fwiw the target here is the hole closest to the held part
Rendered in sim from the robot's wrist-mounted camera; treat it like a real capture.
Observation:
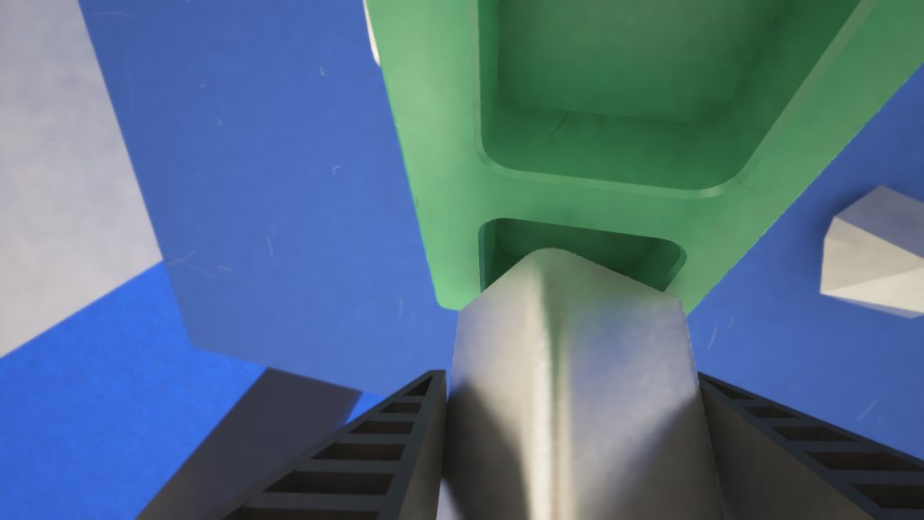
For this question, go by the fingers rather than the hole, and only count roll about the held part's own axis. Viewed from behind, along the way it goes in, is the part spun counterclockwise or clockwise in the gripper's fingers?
clockwise
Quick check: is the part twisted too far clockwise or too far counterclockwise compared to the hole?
clockwise
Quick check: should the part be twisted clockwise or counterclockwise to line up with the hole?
counterclockwise
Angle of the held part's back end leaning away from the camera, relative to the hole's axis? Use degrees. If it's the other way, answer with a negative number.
-3
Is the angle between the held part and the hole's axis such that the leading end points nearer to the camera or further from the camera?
Further
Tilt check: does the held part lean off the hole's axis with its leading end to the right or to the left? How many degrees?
Left, 6°
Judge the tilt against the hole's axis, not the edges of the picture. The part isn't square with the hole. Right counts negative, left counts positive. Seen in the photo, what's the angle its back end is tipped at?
-6°
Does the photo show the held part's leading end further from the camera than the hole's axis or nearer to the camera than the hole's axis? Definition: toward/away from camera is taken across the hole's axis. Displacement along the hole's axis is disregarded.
Further
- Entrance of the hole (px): (567, 280)
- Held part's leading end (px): (562, 308)
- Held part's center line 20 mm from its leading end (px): (564, 394)
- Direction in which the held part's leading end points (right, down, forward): [0.11, -0.82, 0.56]
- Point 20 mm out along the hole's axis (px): (559, 364)
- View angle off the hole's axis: 60°
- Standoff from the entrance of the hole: 5.3 mm
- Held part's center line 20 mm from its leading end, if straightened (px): (554, 395)
